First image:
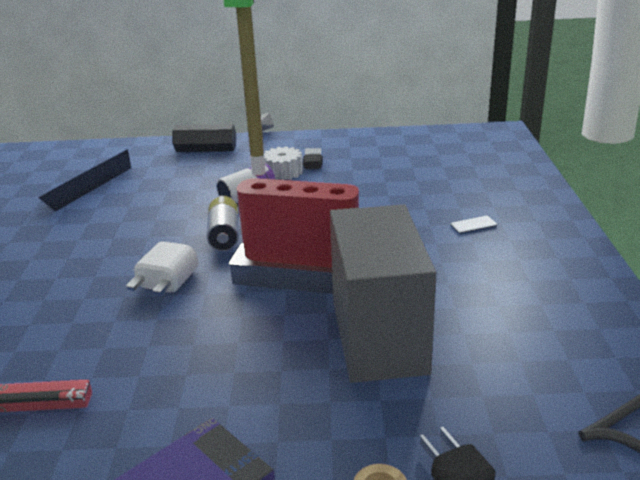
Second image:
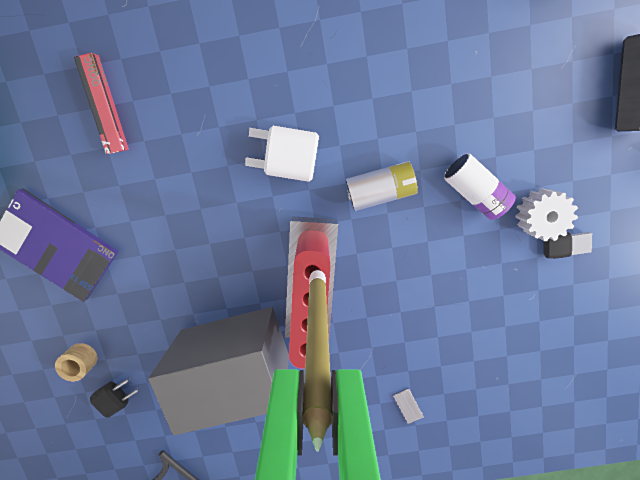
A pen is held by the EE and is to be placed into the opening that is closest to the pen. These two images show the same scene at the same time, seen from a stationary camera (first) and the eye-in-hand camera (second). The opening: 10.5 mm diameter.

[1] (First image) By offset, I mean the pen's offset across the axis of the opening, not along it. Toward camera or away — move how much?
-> 3 mm toward the camera.
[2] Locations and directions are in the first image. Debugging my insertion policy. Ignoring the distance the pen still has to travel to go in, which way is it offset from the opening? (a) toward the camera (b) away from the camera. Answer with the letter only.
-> b
